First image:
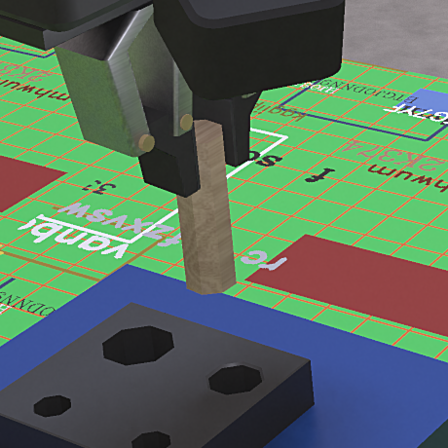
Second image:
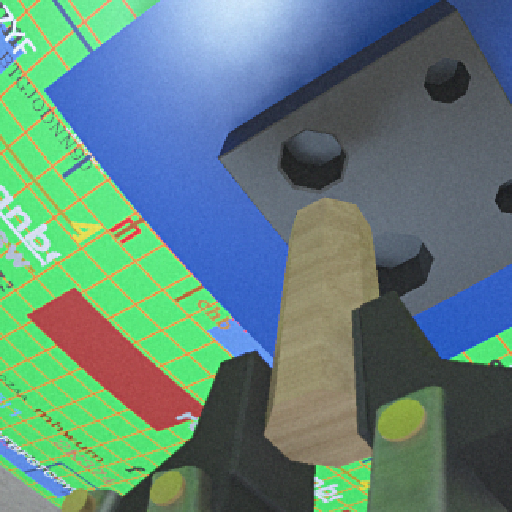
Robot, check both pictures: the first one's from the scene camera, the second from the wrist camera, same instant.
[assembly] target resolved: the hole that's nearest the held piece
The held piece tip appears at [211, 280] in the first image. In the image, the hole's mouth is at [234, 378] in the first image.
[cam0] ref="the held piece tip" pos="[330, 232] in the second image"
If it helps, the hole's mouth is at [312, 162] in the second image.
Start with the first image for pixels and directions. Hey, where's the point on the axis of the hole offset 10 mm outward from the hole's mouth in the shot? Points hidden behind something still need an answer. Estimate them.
[231, 350]
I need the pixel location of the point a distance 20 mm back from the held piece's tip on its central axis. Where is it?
[205, 222]
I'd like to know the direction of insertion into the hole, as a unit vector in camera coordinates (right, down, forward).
[0.05, 0.87, 0.48]
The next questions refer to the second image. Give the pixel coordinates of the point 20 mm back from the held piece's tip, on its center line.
[329, 293]
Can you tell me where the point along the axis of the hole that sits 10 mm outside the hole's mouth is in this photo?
[311, 180]
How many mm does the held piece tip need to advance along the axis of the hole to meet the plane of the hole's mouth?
37.4 mm
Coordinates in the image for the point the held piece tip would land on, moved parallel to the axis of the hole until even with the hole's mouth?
[330, 152]
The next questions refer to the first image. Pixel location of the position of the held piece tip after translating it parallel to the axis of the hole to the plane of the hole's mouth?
[224, 385]
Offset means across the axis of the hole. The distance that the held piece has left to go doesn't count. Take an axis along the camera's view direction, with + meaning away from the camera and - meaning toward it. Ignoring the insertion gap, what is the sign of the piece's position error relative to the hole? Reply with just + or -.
-
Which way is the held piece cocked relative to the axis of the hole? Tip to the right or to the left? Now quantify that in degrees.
1° left
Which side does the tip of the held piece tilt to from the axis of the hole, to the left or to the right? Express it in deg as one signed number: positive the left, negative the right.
1
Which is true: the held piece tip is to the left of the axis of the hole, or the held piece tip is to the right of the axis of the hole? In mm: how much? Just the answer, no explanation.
3.6 mm left
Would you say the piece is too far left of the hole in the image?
Yes
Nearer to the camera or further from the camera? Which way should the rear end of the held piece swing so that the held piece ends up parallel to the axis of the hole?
Further
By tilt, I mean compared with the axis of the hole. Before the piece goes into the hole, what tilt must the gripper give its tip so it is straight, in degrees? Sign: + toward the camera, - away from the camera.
+2°
